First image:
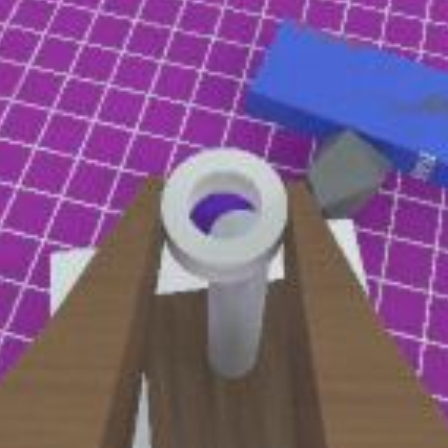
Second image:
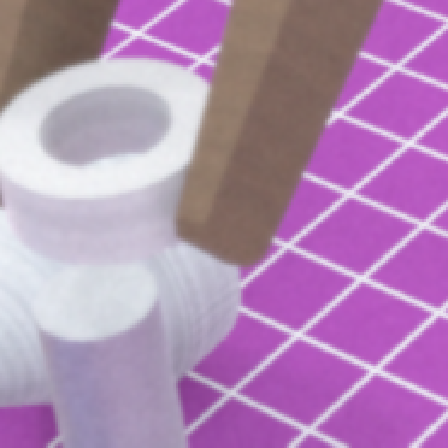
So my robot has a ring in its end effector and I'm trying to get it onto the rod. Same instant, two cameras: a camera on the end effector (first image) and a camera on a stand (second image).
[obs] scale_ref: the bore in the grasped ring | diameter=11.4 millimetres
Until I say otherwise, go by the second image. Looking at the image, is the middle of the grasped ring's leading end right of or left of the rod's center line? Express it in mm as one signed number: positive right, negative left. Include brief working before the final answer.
Leading end at [119, 195], rod at [95, 299]
Gap along the axis ≈ 10.3 mm
Pushed straight on, it lands at [138, 289]
Its miss has a component of 43.9 px right
Scale that way ≈ 11.76 px/mm
Offset = 43.9 / 11.76 = 3.7 mm
Final answer: 3.7
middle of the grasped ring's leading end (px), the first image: [223, 225]
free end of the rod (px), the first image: [241, 239]
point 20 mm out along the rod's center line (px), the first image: [245, 184]
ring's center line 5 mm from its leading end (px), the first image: [224, 211]
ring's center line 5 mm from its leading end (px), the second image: [109, 148]
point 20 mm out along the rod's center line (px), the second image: [56, 113]
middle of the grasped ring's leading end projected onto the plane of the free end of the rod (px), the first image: [222, 251]

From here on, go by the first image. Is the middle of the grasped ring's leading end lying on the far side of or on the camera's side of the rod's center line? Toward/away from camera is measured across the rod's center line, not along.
camera's side

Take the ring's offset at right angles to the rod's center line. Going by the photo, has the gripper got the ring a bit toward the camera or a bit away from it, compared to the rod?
A bit toward the camera, 2.3 mm.
